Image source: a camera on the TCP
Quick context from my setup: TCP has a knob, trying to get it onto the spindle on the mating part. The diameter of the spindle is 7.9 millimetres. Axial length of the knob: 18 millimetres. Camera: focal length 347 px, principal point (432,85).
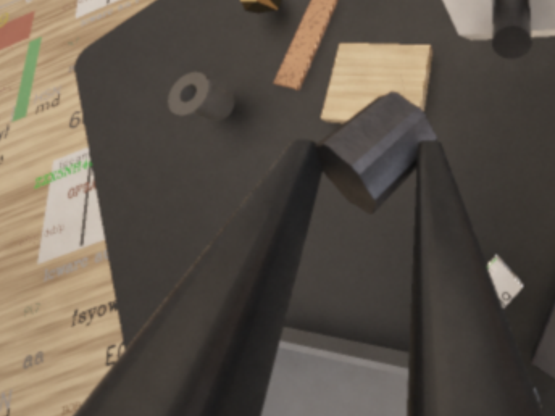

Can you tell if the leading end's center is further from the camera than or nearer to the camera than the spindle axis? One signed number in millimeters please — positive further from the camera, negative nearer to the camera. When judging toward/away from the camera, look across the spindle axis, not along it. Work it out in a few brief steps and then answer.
Leading end at (406,123), spindle at (511,43)
Gap along the axis ≈ 9.6 mm
Pushed straight on, it lands at (415,93)
Its miss has a component of 64.8 px further from the camera
Scale that way ≈ 3.55 px/mm
Offset = 64.8 / 3.55 = 18.3 mm
Final answer: 18.3

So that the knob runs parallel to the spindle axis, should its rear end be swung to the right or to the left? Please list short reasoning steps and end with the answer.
Leading end at (406,123)
10 mm back along its center line: (374,152)
If it were straight, that would be at (395,160)
The difference has a component of 23.9 px to the left
At about 4.98 px/mm, that's 23.9 / 4.98 = 4.8 mm
Its rear end leans asin(4.8 / 10) = 29° that way, so its leading end points to the right
Final answer: right

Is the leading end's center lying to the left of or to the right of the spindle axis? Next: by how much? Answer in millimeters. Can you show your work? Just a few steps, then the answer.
Leading end at (406,123), spindle at (511,43)
Gap along the axis ≈ 9.6 mm
Pushed straight on, it lands at (415,93)
Its miss has a component of 85.8 px to the left
Scale that way ≈ 4.58 px/mm
Offset = 85.8 / 4.58 = 18.7 mm
Final answer: left, 18.7 mm

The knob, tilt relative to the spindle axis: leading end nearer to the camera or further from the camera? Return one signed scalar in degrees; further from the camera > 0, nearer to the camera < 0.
-2
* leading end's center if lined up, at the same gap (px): (512,73)
